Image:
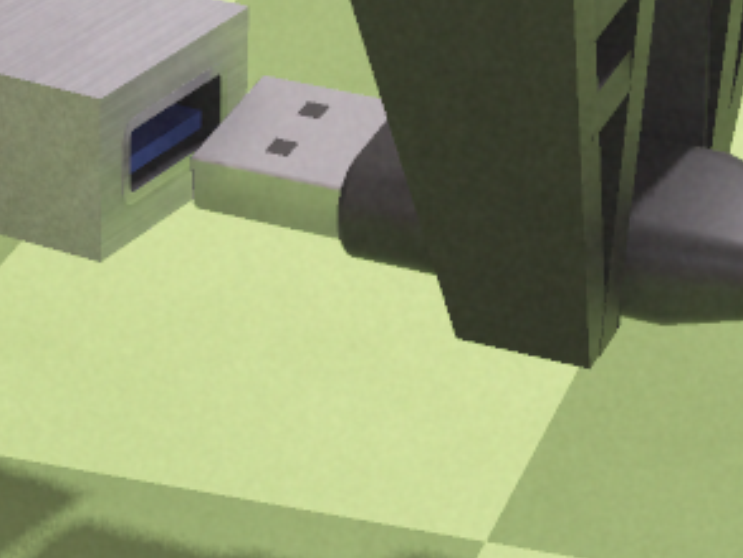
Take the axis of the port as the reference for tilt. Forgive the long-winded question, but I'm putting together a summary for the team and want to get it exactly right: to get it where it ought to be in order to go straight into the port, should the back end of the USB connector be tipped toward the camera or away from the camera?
Toward
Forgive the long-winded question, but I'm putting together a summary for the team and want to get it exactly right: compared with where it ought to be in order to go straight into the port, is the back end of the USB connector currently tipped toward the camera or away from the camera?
Away
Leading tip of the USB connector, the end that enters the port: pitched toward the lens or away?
Toward the lens
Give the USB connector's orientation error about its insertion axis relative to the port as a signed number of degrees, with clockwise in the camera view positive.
-9°
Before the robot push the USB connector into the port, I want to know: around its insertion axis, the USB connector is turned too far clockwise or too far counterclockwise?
Too far counterclockwise
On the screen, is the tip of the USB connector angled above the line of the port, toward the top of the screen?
No
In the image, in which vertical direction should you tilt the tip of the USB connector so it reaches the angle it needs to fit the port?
Up
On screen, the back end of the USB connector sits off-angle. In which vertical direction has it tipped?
Up
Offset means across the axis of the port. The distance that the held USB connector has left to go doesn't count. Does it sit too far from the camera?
Yes.
